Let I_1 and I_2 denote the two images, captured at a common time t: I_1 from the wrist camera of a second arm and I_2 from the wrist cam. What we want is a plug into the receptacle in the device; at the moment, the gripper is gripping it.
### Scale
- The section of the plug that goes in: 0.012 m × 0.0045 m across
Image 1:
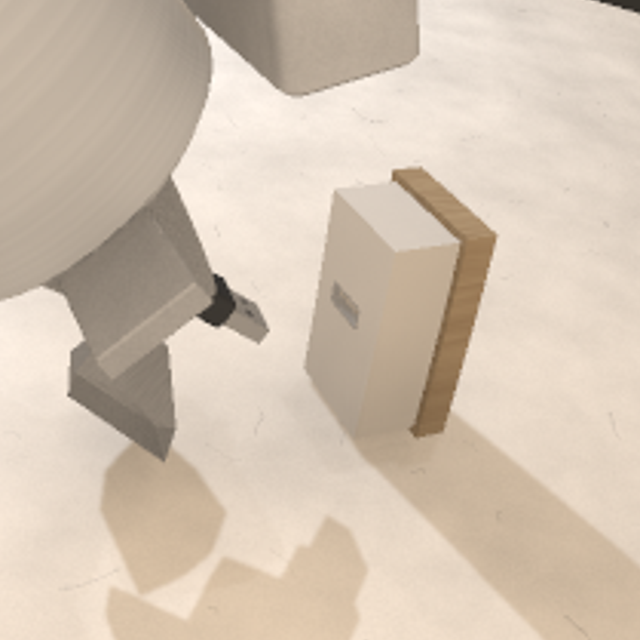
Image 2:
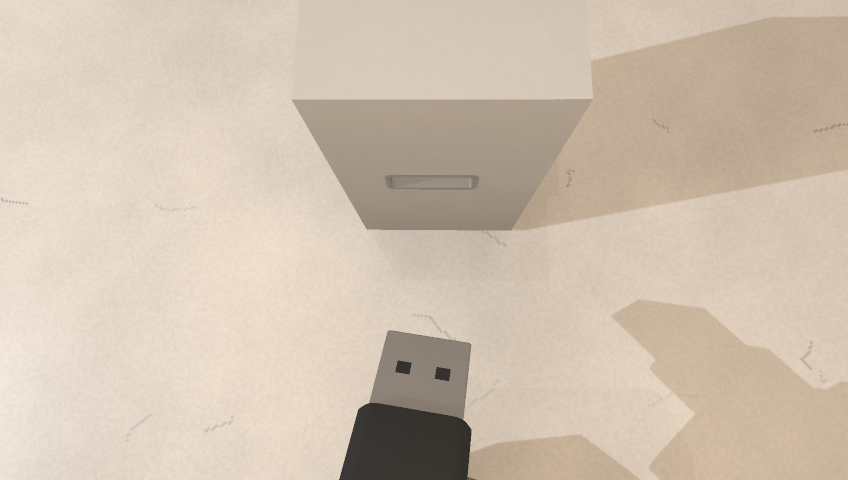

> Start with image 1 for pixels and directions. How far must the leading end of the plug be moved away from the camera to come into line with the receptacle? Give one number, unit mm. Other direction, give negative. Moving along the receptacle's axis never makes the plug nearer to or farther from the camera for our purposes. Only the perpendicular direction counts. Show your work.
Image 1: leading end at [258, 324], receptacle at [345, 304]
Image 2: leading end at [428, 344], receptacle at [431, 182]
Let g be the gap along the axis, d the offset away from image 1's camera, and s the offset downward in image 1
s ≈ 1.2 mm
In image 1 it looks 21.8 mm out along the axis: 0.88 g + 0.47 d = 21.8
In image 2 it looks -0.2 mm across the axis (right is positive): -0.78 d + 0.62 s = -0.2
Solving: g = 24.1 mm, d = 1.2 mm
Answer: -1.2

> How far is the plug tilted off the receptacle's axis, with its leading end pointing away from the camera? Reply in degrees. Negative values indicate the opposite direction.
16

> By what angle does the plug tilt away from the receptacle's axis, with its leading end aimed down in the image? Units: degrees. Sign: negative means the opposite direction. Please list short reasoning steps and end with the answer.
Leading end at [258, 324]
10 mm back along its center line: [227, 306]
If it were straight, that would be at [220, 330]
The difference has a component of 21.7 px up in the image
At about 4.2 px/mm, that's 21.7 / 4.2 = 5.2 mm
Its rear end leans asin(5.2 / 10) = 31° that way, so its leading end points down in the image
Answer: 31
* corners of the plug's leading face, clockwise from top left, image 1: [257, 303], [270, 331], [258, 344], [245, 317]
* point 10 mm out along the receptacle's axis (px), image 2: [431, 246]
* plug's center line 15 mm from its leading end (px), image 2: [410, 446]
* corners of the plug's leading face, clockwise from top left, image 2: [387, 328], [471, 342], [468, 359], [387, 346]
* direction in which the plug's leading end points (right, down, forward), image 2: [0.16, -0.68, 0.71]
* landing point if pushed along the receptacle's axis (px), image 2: [430, 185]
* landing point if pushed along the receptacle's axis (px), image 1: [343, 310]

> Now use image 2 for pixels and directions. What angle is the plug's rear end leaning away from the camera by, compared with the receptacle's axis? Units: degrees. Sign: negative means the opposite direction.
-34

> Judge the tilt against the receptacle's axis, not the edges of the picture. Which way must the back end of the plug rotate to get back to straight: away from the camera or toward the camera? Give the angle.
Away from the camera, 34°
